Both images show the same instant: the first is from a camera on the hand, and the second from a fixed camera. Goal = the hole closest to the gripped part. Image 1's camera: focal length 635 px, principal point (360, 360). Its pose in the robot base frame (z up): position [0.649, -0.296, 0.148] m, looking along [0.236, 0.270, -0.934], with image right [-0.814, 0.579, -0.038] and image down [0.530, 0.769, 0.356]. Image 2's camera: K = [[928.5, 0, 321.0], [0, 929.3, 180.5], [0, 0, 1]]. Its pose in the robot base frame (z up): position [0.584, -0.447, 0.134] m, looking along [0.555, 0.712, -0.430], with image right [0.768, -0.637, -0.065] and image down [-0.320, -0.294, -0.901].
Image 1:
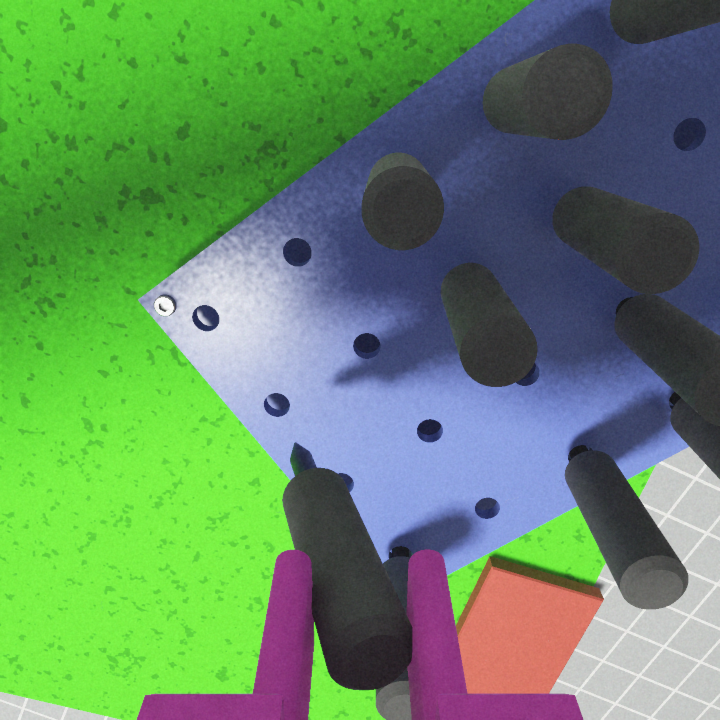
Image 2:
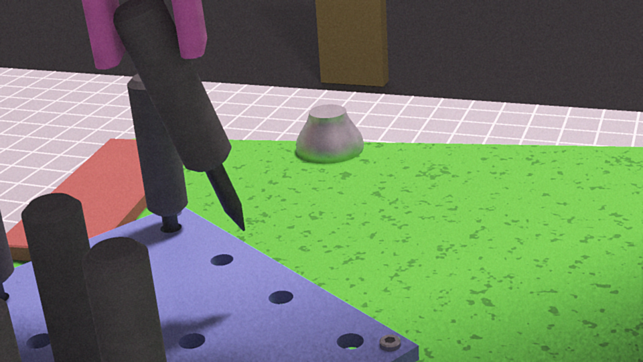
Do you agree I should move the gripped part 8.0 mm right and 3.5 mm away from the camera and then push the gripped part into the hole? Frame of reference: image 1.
No. That move goes the wrong way. Swing the gripped part's rear end 16° left and 7° away from the camera, pivoting on its tip. Shift the gripped part 8.0 mm left and 3.5 mm away from the camera. Then slide it straight in.
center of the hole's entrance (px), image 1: (276, 405)
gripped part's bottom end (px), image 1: (295, 443)
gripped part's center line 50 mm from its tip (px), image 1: (341, 568)
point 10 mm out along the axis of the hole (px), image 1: (270, 420)
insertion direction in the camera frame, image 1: [0.04, -0.36, 0.93]
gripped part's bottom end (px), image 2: (244, 230)
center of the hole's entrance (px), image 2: (280, 297)
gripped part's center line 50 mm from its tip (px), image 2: (170, 78)
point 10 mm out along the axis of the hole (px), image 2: (278, 268)
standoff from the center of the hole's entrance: 24.1 mm
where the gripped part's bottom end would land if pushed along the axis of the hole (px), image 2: (252, 301)
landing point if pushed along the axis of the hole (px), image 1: (306, 403)
